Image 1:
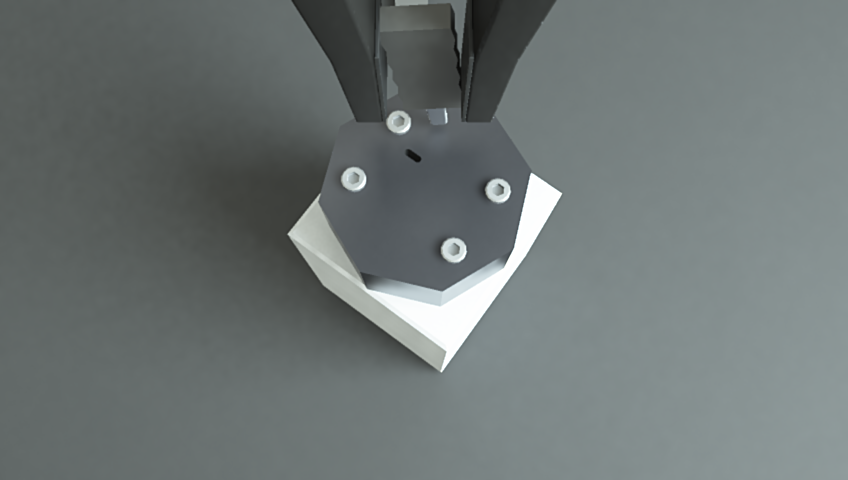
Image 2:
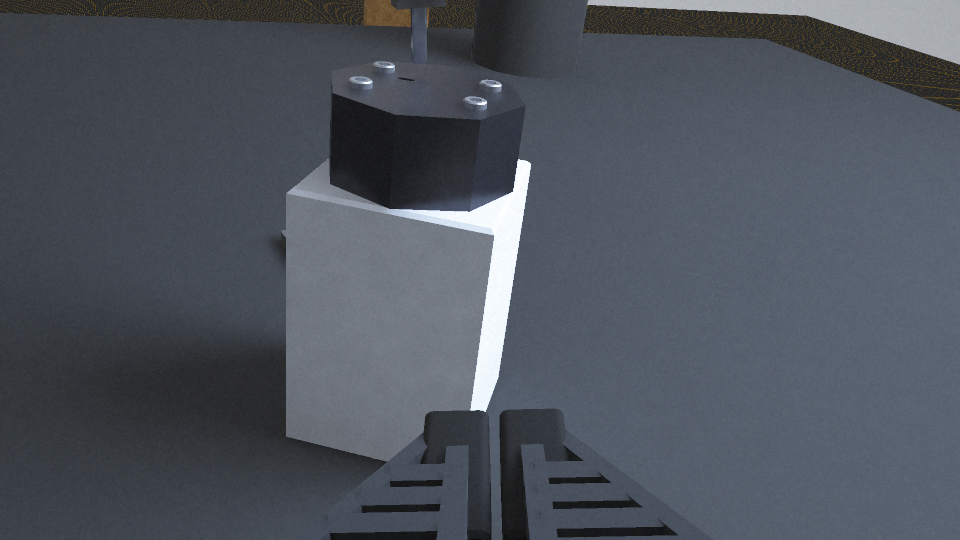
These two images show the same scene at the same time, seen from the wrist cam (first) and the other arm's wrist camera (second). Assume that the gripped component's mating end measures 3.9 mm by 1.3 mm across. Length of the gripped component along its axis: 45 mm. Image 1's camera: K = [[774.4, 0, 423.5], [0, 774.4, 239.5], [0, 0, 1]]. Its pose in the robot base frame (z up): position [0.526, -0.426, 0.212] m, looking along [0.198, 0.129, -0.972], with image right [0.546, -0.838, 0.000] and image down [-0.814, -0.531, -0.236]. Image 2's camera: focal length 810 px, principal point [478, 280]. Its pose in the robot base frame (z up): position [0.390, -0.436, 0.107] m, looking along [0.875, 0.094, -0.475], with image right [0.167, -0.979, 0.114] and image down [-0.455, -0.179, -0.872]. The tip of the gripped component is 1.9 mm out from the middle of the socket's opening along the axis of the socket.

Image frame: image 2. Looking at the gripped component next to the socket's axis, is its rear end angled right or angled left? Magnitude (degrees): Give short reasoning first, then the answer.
Tip at [419, 63]
10 mm back along its center line: [418, 20]
If it were straight, that would be at [422, 20]
The difference has a component of 3.8 px left
At about 4.32 px/mm, that's 3.8 / 4.32 = 0.9 mm
Its rear end leans asin(0.9 / 10) = 5° that way, so its tip points right
Answer: 5° left
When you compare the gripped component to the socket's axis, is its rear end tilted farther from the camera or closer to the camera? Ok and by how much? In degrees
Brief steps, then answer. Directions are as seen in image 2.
If it were straight, the gripped component would be seen about 76° from end-on
It's seen about 73° from end-on
Its rear end leans 76 - 73 = 3° closer to the camera, so its tip points farther from the camera
Answer: 3° closer
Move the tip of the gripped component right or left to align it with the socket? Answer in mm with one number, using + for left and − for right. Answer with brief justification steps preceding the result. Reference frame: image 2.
Tip at [419, 63], socket at [405, 79]
Gap along the axis ≈ 1.9 mm
Pushed straight in, it lands at [418, 71]
Its miss has a component of 12.1 px right
Scale that way ≈ 4.27 px/mm
Offset = 12.1 / 4.27 = 2.8 mm
Answer: 2.8
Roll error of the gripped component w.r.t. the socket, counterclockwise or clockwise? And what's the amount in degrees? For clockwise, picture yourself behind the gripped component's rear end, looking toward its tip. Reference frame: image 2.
36° counterclockwise
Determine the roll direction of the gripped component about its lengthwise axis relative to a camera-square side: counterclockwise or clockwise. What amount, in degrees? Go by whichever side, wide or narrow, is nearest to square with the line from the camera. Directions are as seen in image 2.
Unclear from this view: somewhere between 2° clockwise and 27° counterclockwise. I'd look again from closer, or from another side.
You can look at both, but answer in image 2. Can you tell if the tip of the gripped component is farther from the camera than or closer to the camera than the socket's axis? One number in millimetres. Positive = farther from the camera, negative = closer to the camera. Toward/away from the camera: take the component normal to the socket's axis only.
8.3
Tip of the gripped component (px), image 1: [438, 122]
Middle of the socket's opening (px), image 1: [412, 155]
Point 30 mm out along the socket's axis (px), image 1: [410, 97]
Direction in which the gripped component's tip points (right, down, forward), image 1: [0.10, 0.22, 0.97]
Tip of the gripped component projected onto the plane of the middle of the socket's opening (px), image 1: [438, 125]
